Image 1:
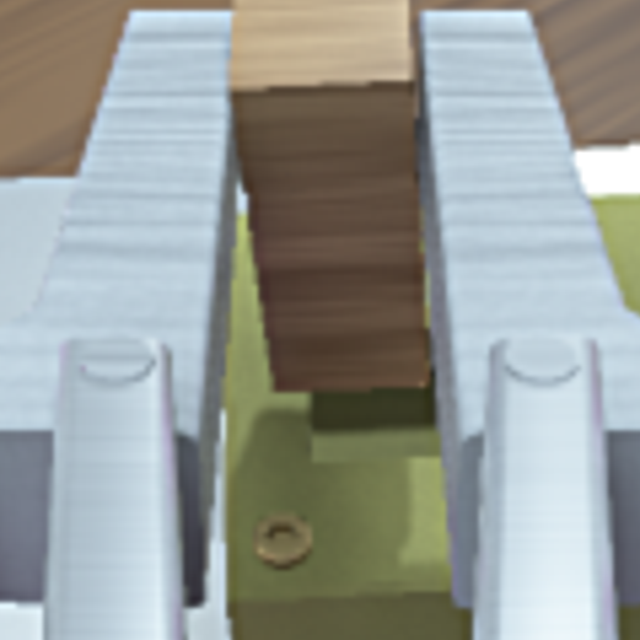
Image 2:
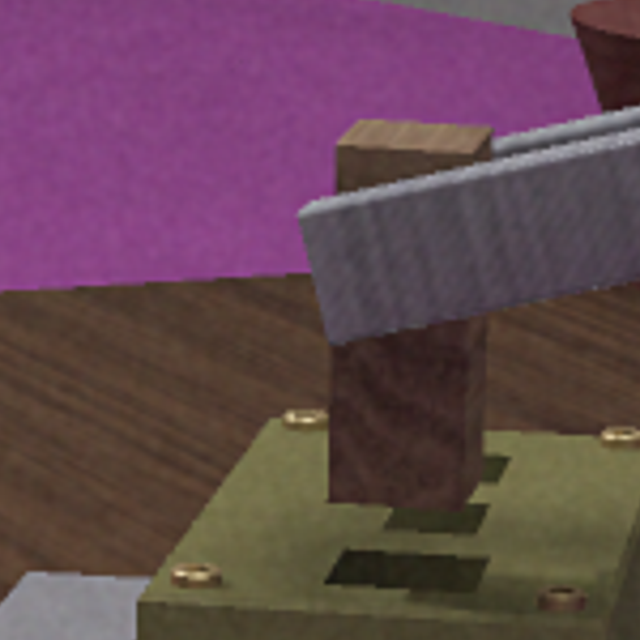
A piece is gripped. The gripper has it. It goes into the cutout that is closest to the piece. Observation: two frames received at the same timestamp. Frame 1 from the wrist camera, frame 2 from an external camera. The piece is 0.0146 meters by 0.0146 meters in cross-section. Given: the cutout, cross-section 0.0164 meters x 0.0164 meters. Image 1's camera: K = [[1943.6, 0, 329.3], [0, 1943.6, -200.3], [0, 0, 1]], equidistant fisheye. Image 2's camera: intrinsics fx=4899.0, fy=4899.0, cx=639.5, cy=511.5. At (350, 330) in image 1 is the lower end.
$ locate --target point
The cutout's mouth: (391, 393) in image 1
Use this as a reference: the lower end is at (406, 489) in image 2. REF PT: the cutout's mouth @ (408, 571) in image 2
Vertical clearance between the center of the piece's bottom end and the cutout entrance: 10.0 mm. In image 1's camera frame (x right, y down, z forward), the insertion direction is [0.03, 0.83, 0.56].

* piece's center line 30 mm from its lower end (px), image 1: (327, 103)
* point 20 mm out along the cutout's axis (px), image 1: (389, 258)
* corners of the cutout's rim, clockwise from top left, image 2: (344, 548), (491, 557), (474, 593), (323, 584)
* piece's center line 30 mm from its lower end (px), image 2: (413, 217)
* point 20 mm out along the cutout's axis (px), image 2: (414, 391)
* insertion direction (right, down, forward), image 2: [-0.04, 0.97, 0.23]
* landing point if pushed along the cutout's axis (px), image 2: (403, 579)
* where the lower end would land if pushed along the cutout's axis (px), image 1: (353, 394)
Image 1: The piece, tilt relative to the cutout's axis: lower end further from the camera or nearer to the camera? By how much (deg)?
0°
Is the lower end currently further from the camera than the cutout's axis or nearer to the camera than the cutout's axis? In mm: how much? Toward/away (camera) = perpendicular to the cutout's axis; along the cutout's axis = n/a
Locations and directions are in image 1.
0.0 mm
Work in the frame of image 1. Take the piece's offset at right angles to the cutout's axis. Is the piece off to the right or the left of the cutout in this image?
The left
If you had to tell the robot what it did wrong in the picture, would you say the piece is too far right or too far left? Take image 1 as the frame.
I'd say it's too far left.
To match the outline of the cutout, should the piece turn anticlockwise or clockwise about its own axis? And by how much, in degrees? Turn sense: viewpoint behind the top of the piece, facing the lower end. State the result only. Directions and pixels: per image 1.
anticlockwise, 2°
